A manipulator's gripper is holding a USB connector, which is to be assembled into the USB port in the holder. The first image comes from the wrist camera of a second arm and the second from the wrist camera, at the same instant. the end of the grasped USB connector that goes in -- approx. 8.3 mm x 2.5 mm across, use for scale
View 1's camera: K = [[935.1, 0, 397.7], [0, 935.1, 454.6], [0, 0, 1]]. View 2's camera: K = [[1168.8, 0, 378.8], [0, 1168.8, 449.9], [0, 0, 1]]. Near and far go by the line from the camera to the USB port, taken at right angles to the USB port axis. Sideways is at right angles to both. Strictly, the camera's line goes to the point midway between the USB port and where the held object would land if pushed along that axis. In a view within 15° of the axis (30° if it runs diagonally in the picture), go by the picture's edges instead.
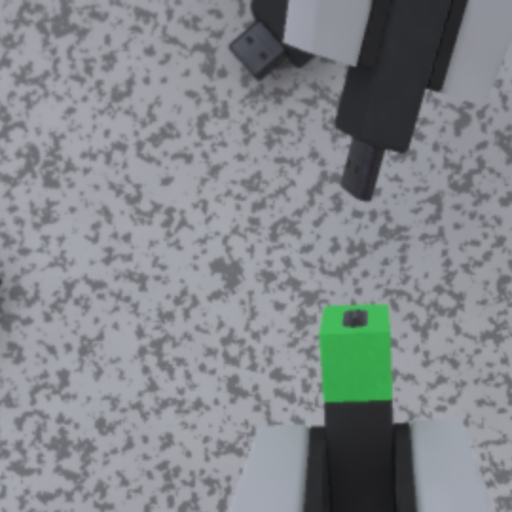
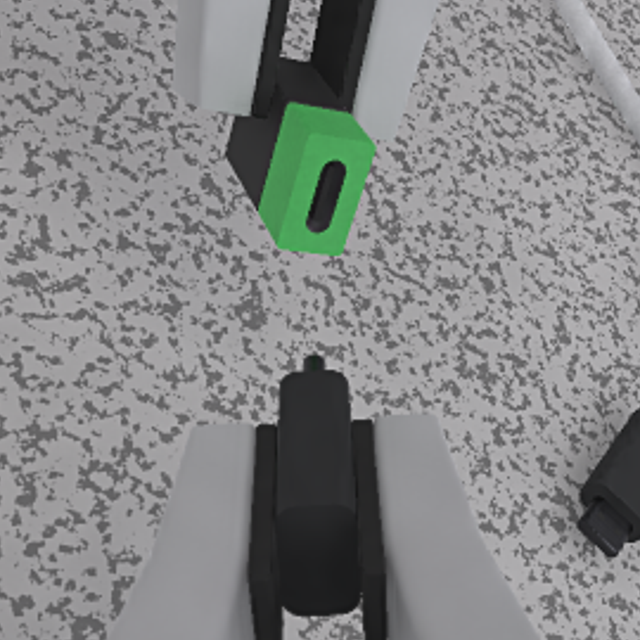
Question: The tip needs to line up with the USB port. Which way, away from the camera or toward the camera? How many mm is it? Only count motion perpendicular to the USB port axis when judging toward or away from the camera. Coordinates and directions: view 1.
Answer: Toward, 16.7 mm
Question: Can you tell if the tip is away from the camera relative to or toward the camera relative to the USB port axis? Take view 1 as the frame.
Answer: Away
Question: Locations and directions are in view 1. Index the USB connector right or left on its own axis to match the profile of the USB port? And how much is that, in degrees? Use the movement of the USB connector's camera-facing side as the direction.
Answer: Left, 19°
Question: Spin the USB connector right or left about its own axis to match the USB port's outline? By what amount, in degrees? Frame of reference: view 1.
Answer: Left, 19°
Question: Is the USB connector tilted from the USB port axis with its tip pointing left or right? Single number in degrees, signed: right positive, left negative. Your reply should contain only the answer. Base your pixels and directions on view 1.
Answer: -18
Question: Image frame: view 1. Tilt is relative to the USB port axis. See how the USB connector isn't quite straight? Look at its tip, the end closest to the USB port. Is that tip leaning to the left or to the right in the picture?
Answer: Left
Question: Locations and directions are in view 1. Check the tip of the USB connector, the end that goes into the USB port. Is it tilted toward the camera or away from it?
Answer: Away from it
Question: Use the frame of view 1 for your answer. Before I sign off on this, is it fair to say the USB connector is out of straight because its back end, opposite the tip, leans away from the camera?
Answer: No
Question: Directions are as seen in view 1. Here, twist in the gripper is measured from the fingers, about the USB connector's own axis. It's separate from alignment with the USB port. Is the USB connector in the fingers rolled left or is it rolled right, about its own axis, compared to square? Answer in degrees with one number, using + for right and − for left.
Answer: 0
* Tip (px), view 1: (354, 194)
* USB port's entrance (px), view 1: (355, 318)
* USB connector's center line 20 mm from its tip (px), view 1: (398, 32)
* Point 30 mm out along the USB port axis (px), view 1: (342, 42)
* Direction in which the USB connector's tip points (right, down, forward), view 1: [-0.28, 0.88, 0.38]
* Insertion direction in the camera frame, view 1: [0.03, 0.92, 0.38]
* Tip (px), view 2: (315, 386)
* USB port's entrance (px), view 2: (326, 197)
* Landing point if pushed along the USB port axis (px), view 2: (284, 325)
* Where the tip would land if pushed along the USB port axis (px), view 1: (359, 288)
